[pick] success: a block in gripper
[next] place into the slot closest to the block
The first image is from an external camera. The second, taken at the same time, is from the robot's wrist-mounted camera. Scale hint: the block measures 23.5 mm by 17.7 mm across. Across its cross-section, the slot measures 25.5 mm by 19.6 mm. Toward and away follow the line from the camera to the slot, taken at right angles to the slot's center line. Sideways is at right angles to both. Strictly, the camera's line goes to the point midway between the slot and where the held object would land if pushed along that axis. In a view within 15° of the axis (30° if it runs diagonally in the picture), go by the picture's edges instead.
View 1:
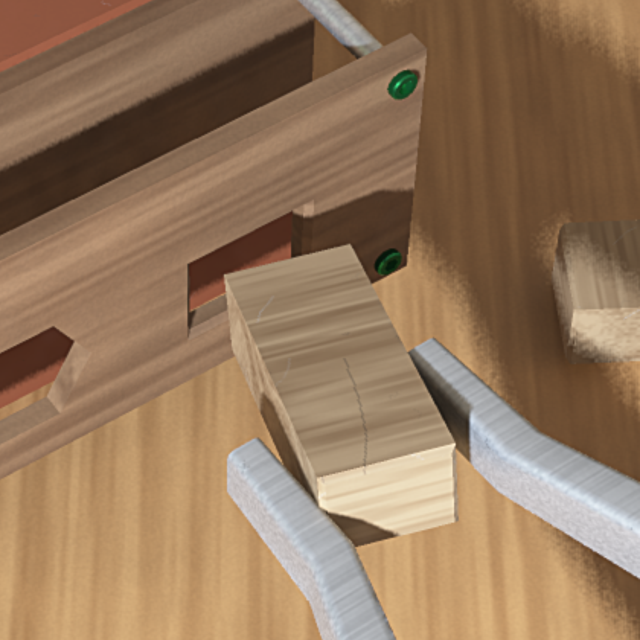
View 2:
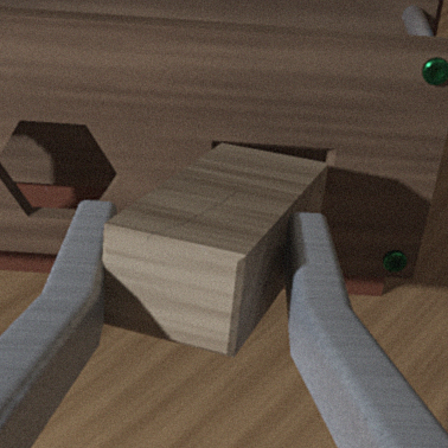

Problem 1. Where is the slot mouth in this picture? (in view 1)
[250, 270]
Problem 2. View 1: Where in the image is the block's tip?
[289, 294]
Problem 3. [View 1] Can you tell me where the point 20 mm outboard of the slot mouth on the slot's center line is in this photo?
[312, 340]
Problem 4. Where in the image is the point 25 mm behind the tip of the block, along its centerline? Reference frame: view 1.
[330, 378]
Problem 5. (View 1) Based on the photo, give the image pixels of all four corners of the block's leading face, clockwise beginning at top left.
[228, 274], [343, 246], [348, 313], [235, 341]
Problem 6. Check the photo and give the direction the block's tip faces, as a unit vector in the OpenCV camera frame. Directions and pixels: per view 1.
[-0.21, -0.62, 0.76]
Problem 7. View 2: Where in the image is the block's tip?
[270, 191]
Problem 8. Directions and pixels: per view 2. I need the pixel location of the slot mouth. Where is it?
[269, 187]
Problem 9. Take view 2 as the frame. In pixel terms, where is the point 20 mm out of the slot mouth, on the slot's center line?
[270, 234]
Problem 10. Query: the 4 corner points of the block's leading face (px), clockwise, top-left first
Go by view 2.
[227, 147], [324, 165], [313, 235], [219, 215]
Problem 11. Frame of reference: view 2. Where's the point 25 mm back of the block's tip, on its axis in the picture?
[233, 227]
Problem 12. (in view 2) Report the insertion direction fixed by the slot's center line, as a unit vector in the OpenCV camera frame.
[0.04, -0.58, 0.81]
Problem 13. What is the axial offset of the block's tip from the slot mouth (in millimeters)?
13.1
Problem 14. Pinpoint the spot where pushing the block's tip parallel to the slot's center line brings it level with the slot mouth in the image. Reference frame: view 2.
[269, 162]
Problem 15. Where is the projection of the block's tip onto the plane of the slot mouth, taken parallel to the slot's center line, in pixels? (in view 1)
[248, 249]
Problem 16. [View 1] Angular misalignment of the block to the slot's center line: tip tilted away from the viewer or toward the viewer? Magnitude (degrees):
19° away
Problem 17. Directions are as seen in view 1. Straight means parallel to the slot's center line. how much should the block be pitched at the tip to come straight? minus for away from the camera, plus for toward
+19°
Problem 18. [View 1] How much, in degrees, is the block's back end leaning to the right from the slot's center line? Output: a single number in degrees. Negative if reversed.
-11
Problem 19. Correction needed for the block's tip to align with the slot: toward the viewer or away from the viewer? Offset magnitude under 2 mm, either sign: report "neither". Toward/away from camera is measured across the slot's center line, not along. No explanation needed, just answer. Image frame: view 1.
away
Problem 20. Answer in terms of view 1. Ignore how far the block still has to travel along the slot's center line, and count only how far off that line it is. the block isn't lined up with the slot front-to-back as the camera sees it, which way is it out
forward, toward the camera
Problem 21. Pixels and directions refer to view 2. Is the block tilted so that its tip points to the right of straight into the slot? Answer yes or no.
yes
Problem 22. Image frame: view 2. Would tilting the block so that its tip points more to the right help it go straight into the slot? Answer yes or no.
no
